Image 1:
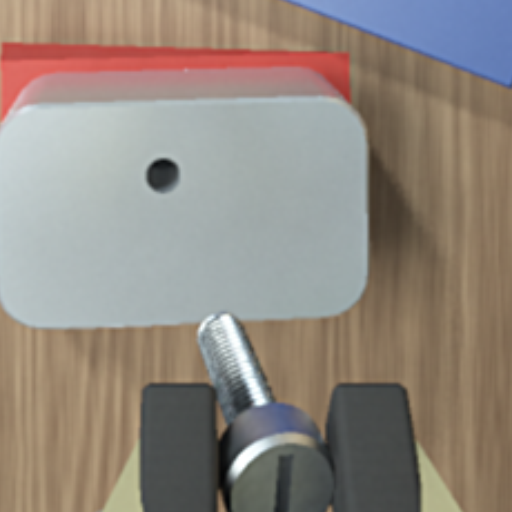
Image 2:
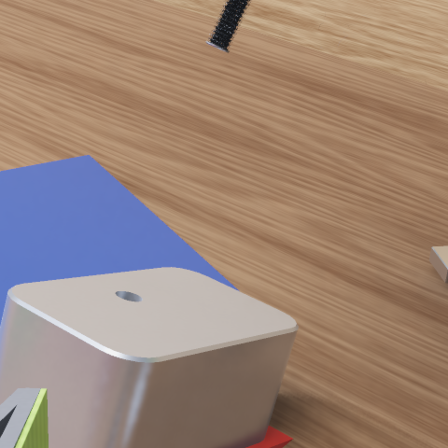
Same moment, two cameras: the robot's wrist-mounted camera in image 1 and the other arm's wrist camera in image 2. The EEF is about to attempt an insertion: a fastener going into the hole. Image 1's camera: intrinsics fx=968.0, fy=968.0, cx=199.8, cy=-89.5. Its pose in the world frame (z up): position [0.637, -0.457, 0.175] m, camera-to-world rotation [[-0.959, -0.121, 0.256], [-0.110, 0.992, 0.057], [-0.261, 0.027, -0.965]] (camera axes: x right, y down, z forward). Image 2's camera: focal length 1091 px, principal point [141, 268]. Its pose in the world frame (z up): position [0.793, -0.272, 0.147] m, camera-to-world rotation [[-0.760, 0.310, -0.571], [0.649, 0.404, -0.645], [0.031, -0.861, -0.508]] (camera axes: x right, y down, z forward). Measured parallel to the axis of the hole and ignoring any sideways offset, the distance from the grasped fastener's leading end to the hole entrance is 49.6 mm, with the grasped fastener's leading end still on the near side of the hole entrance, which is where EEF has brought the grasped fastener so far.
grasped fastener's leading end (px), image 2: [217, 47]
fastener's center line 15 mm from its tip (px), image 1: [258, 429]
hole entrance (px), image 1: [163, 175]
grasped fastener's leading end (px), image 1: [220, 334]
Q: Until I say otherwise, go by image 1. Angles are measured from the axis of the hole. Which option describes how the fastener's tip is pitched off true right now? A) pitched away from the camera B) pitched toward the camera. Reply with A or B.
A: B
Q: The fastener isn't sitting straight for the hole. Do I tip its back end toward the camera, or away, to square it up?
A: Toward
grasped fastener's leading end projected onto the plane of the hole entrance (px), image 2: [151, 297]
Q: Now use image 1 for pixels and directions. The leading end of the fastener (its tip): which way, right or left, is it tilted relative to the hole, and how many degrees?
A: Left, 8°
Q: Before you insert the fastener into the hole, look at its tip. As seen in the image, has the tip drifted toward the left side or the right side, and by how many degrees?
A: The left side, 8 degrees
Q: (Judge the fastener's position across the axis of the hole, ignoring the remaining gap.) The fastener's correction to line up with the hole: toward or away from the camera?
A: Toward
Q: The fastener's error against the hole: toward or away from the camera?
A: Away
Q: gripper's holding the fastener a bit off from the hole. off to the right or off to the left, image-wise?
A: to the right
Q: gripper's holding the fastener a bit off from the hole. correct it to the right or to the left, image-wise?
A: to the left
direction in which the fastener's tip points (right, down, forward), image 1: [-0.20, -0.13, 0.97]
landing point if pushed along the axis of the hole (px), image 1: [196, 185]
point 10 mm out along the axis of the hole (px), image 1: [164, 196]
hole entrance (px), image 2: [129, 296]
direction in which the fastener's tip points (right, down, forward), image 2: [-0.41, 0.89, 0.23]
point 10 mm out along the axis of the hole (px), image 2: [141, 247]
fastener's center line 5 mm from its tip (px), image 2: [228, 22]
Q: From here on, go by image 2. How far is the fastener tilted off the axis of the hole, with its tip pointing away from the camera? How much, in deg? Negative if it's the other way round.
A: -3
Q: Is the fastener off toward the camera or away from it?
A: away
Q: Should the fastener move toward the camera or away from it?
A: toward
